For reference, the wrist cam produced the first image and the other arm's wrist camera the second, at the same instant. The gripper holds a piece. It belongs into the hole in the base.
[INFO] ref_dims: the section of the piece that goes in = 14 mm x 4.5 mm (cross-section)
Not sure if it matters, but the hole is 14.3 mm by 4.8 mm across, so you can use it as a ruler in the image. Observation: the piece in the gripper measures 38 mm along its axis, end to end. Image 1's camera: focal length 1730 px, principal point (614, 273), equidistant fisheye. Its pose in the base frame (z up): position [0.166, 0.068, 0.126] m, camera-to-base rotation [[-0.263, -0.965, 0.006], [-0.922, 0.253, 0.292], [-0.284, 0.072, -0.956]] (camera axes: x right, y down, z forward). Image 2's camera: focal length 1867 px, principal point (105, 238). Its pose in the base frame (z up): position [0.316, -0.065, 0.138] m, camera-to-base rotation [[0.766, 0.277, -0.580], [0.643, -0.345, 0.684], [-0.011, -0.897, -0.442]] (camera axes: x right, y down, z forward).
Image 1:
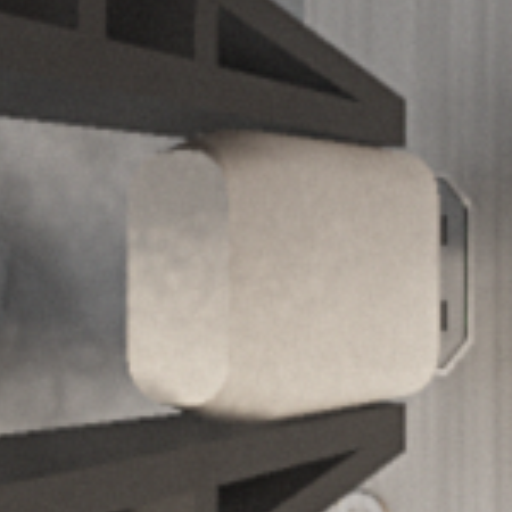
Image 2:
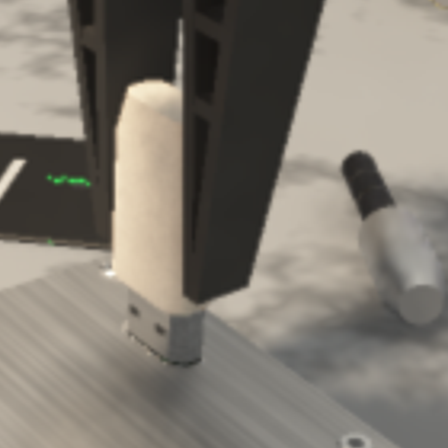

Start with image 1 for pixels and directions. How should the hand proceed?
It's lined up and straight, so push it straight in.
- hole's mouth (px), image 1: (437, 273)
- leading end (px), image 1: (437, 272)
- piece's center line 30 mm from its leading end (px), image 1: (245, 276)
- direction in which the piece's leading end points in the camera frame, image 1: [0.28, -0.01, 0.96]
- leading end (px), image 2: (159, 341)
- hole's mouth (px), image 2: (159, 342)
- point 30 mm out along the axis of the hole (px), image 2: (169, 156)
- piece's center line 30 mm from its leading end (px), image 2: (168, 154)
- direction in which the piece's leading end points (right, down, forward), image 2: [-0.03, 0.87, 0.49]
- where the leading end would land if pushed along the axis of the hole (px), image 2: (159, 342)
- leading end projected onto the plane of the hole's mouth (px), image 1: (438, 272)
